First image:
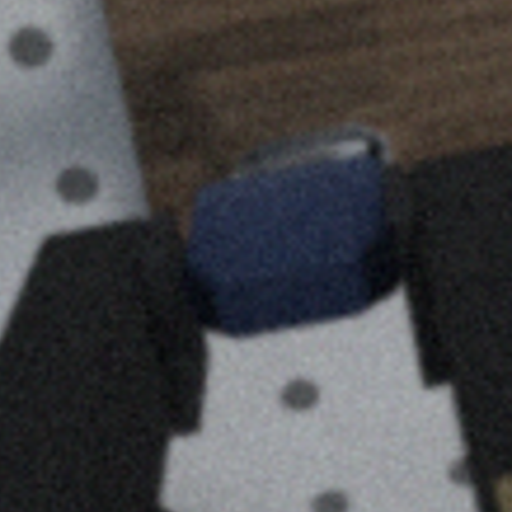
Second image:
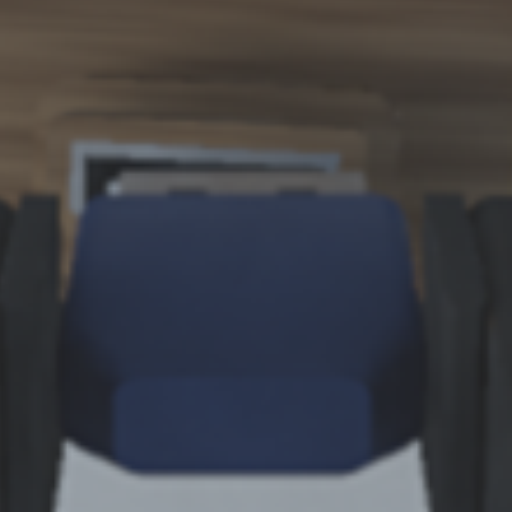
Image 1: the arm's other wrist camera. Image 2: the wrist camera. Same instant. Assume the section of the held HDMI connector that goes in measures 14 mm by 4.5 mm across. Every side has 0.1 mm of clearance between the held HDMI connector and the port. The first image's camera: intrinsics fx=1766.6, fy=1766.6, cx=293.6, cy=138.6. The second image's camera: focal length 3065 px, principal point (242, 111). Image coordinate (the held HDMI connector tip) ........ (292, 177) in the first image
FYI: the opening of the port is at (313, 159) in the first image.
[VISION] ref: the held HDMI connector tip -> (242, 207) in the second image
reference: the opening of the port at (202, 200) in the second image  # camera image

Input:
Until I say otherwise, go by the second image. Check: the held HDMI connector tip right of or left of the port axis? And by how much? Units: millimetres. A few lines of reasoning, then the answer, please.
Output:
Leading end at (242, 207), port at (202, 200)
Gap along the axis ≈ 3.0 mm
Pushed straight in, it lands at (244, 204)
Its miss has a component of 41.9 px right
Scale that way ≈ 16.9 px/mm
Offset = 41.9 / 16.9 = 2.5 mm
Answer: right, 2.5 mm

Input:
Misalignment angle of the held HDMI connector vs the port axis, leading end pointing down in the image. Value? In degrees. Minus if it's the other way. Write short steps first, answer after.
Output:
Leading end at (242, 207)
30 mm back along its center line: (242, 387)
If it were straight, that would be at (207, 248)
The difference has a component of 140.0 px down in the image
At about 20.58 px/mm, that's 140.0 / 20.58 = 6.8 mm
Its rear end leans asin(6.8 / 30) = 13° that way, so its leading end points up in the image
Answer: -13

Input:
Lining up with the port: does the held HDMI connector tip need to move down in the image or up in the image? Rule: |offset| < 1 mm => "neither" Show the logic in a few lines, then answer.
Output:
Leading end at (242, 207), port at (202, 200)
Gap along the axis ≈ 3.0 mm
Pushed straight in, it lands at (244, 204)
Its miss has a component of 3.1 px down in the image
Scale that way ≈ 16.9 px/mm
Offset = 3.1 / 16.9 = 0.2 mm
Answer: neither

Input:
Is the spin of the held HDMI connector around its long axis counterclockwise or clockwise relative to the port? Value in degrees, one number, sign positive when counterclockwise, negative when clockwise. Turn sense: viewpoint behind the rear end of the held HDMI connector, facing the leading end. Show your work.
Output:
Across its leading end, its midline runs from (121, 207) to (362, 207)
Matched to the port, that would run from (121, 202) to (362, 212)
So it's rolled about 2° counterclockwise
Answer: 2

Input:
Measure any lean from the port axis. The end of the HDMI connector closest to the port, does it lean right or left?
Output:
It leans left.
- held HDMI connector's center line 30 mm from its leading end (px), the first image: (291, 277)
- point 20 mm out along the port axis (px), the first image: (337, 260)
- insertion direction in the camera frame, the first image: [-0.10, -0.46, 0.88]
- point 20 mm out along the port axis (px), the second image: (177, 225)
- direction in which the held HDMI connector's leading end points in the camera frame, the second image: [0.00, -0.26, 0.97]
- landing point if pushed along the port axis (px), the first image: (289, 163)

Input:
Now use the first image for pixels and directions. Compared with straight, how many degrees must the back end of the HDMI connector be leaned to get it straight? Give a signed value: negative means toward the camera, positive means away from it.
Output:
+13°

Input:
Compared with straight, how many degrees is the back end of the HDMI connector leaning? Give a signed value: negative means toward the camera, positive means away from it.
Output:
-13°

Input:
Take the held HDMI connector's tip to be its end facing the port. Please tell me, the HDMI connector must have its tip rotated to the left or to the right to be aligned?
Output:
To the left.

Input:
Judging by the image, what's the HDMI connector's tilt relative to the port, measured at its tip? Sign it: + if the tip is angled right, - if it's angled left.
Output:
3°
